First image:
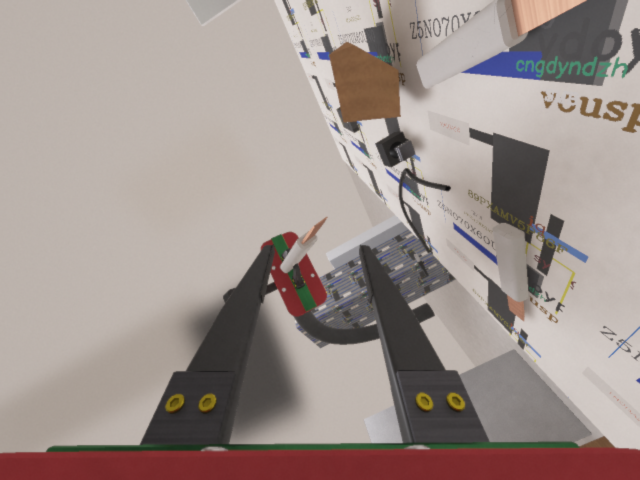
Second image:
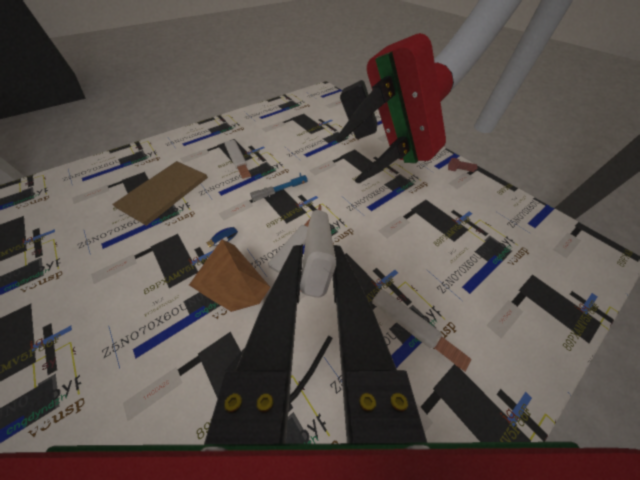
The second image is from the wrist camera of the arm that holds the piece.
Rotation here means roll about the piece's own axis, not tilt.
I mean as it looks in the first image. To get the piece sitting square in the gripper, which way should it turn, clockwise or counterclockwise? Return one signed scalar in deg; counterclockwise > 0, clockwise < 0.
-15

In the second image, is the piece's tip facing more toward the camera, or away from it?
Away

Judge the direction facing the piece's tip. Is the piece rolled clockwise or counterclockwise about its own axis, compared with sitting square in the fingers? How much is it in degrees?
15° counterclockwise

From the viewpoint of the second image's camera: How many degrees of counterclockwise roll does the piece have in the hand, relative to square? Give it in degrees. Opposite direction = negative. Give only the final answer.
-15
